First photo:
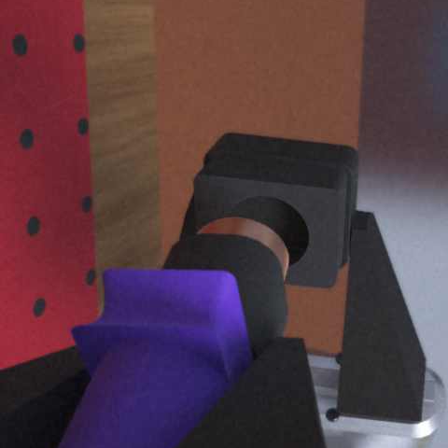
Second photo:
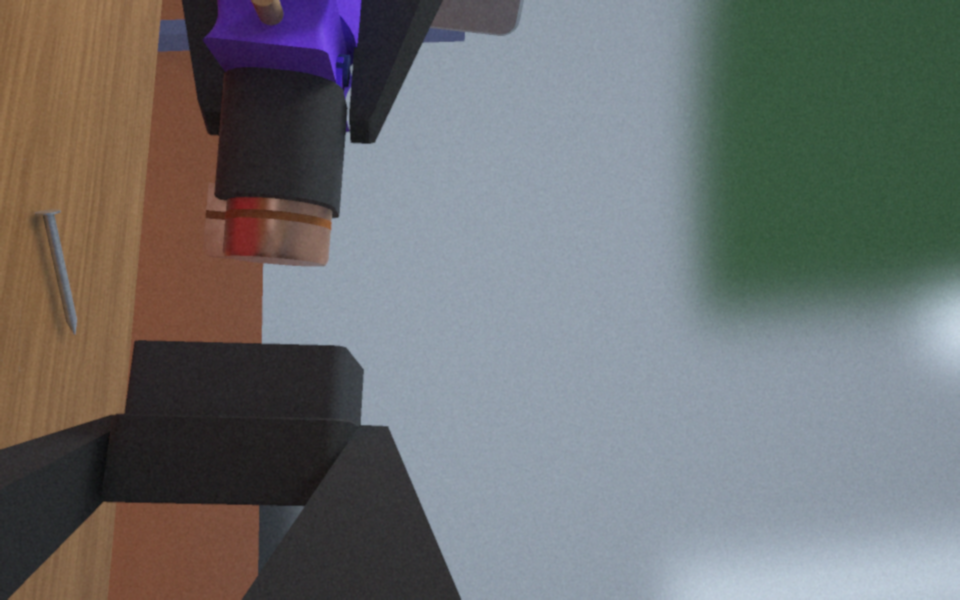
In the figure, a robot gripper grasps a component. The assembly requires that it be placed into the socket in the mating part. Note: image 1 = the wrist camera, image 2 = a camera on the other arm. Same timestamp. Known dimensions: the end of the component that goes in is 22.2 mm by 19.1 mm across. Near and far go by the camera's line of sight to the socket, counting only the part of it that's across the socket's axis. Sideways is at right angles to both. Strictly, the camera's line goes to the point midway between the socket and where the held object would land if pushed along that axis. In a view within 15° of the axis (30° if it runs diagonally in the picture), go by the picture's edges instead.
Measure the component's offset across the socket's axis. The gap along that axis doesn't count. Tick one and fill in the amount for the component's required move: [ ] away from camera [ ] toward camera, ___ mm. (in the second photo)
Toward camera, 6.0 mm

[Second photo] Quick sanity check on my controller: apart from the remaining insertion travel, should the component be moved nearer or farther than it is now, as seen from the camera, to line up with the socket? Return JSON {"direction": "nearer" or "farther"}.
{"direction": "nearer"}

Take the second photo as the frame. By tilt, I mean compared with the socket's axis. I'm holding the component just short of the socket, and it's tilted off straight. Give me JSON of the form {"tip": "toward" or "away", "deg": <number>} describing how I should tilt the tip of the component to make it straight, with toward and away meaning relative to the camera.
{"tip": "toward", "deg": 12}

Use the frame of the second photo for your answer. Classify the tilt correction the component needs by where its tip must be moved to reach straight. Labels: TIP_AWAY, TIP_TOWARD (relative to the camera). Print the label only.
TIP_TOWARD

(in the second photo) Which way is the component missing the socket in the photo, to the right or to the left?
It's missing it to the right.
